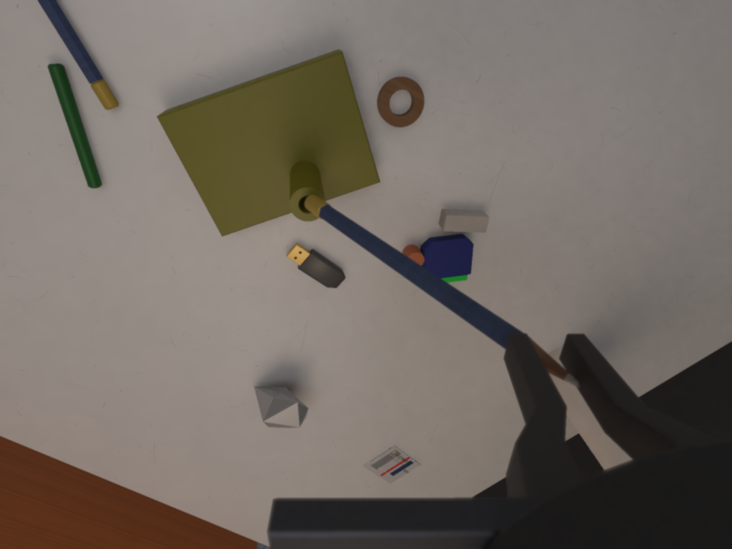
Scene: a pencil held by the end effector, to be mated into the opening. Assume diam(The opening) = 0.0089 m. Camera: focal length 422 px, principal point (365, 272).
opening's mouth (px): (308, 204)
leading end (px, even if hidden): (310, 201)
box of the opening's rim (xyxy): [298, 196, 316, 213]
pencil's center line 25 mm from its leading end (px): (338, 220)
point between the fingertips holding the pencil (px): (543, 346)
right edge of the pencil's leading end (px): (316, 200)
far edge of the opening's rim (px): (308, 213)
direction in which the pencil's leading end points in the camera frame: [-0.58, -0.45, 0.68]
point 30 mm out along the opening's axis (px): (310, 229)
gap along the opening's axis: 0.0028 m
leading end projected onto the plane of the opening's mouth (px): (310, 199)
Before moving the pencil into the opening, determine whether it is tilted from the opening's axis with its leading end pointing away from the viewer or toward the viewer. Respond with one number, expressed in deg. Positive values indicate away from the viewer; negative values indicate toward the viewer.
-4
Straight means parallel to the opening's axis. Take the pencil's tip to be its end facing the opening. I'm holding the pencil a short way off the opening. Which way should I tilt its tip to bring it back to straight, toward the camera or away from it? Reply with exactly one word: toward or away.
away
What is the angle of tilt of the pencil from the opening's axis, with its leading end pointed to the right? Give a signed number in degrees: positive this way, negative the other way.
-26
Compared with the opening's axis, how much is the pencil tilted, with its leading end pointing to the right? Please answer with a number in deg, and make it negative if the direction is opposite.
-26
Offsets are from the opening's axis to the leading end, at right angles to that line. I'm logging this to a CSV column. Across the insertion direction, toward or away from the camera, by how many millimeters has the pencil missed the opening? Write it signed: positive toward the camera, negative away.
2.4
